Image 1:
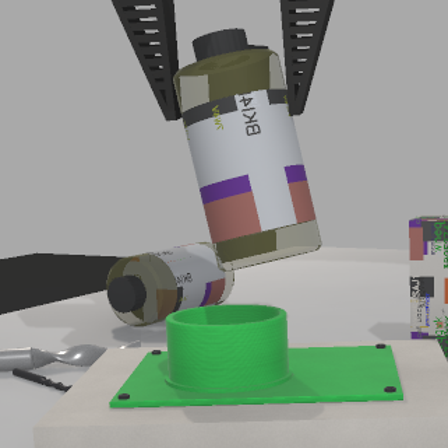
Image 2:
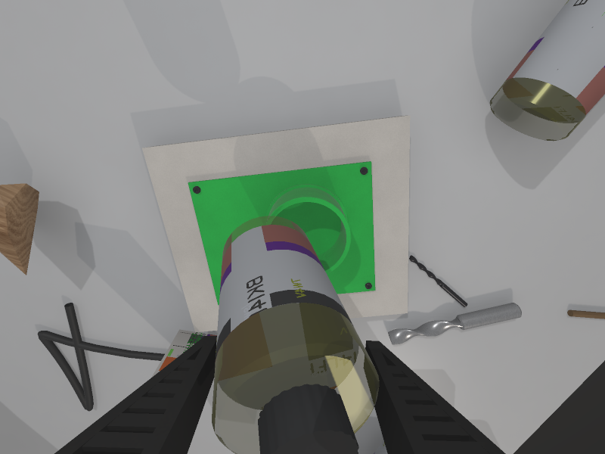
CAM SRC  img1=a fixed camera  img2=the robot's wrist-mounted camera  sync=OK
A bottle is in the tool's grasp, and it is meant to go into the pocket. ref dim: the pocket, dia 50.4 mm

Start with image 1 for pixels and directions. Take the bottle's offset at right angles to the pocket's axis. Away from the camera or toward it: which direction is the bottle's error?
Toward the camera.
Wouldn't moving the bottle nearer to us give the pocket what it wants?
No
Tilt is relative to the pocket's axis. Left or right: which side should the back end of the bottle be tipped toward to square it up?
Right
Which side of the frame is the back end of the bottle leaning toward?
Left
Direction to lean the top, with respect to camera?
Toward the camera.
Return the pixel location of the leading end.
(271, 260)
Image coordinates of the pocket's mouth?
(226, 314)
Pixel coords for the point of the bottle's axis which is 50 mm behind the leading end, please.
(245, 152)
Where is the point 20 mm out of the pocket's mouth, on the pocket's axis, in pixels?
(224, 271)
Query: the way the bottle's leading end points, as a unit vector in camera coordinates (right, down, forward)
[0.23, 0.97, 0.09]
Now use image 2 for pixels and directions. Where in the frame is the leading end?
(267, 255)
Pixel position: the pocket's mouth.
(307, 240)
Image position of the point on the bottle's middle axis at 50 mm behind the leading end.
(280, 315)
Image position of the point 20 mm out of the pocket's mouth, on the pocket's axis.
(307, 253)
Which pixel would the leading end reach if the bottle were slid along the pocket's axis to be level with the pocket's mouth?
(271, 238)
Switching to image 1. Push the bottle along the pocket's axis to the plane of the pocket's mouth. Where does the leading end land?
(273, 314)
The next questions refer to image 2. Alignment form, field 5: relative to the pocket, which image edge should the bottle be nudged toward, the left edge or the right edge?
Right edge
